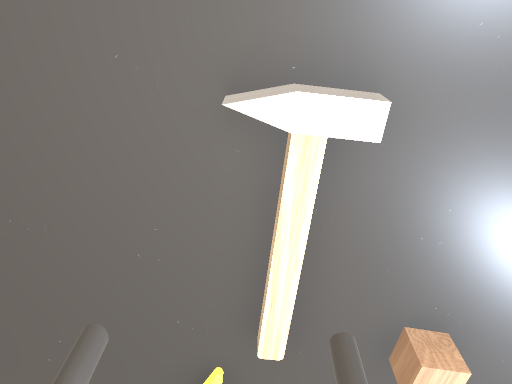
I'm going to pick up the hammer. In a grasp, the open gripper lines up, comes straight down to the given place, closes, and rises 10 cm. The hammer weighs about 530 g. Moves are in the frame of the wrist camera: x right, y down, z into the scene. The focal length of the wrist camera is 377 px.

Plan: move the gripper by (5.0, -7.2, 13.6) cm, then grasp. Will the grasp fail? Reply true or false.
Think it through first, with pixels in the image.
Open fingertips: (253, 160) and (361, 163)
Their height above the table: 1.2 cm
Way in: clear.
The fingers overlap it by 0.8 cm from their tips.
Width at the pads: 2.3 cm
Once gripped, the pads press on it head-on.
Weight: about 530 g
Center of mass: (313, 131), 2.3 cm horizontally from the middle of where it's gripped
The pads can hold that.
Answer: false

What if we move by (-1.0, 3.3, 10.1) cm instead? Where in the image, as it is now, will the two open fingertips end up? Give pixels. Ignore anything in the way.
(156, 325) and (280, 329)

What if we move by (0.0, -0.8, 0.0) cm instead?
(109, 308) and (328, 315)

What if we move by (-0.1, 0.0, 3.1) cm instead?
(135, 305) and (313, 311)

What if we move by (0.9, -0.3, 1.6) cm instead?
(147, 310) and (343, 316)

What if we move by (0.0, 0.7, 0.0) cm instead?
(109, 351) and (328, 358)

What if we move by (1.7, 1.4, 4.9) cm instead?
(185, 324) and (345, 329)

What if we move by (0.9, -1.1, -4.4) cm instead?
(74, 353) and (401, 364)
